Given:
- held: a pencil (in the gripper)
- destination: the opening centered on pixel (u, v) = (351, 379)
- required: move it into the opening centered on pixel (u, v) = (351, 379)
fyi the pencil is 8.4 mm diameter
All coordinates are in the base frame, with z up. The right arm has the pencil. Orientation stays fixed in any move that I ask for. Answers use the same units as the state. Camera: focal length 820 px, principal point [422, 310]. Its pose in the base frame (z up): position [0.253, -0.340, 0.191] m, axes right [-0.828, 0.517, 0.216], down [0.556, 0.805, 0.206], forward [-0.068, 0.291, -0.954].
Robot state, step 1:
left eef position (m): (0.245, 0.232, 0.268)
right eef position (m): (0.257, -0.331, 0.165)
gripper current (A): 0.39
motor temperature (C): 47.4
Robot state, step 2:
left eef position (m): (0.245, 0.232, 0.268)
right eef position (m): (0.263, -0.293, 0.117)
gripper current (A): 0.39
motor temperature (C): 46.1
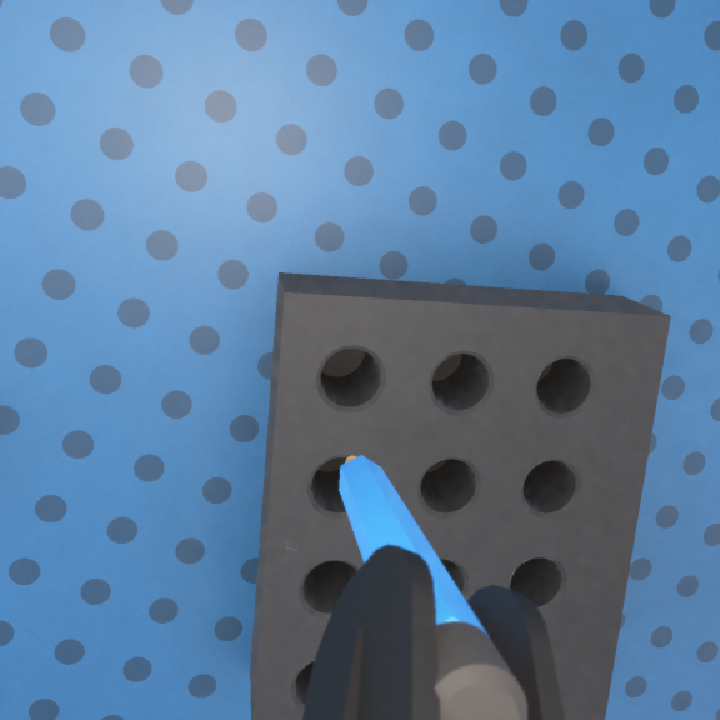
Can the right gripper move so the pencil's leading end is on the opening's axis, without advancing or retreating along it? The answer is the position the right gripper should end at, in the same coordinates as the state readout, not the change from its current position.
(0.254, -0.303, 0.117)
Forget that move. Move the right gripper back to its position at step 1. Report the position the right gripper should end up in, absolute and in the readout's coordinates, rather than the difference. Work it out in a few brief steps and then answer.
Now at (0.263, -0.293, 0.117)
Move by (-0.006, -0.038, 0.048)
x: 0.263 - 0.006 = 0.257
y: -0.293 - 0.038 = -0.331
z: 0.117 + 0.048 = 0.165
Final answer: (0.257, -0.331, 0.165)
